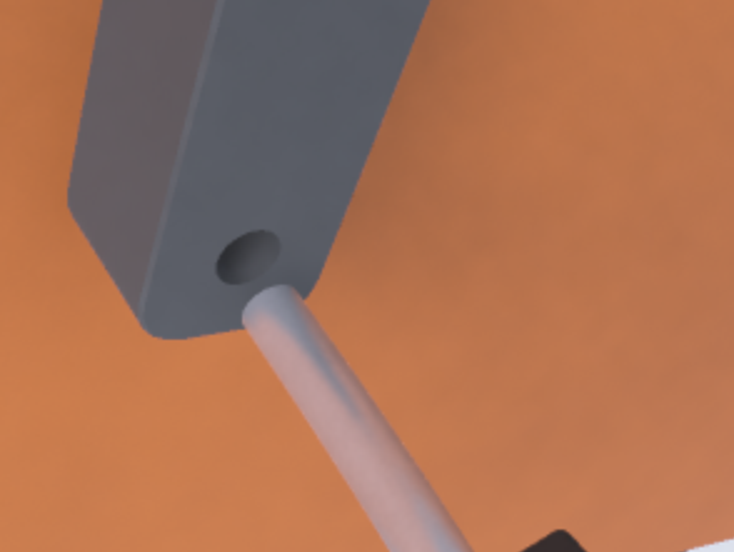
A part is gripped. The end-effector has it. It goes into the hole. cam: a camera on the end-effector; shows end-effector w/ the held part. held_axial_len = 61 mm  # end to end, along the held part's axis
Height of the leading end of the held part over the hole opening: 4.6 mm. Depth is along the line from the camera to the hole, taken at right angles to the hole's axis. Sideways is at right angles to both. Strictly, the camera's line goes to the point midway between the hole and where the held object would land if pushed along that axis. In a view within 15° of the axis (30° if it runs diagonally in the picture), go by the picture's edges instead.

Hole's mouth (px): (248, 257)
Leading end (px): (270, 308)
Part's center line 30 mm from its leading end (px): (419, 531)
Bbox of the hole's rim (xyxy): [215, 230, 280, 284]
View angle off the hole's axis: 52°
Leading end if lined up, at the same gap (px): (269, 286)
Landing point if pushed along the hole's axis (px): (250, 279)
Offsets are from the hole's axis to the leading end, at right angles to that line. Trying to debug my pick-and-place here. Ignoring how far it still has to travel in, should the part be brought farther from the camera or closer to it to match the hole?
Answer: Closer
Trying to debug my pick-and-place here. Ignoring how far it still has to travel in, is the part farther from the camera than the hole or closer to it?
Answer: Farther
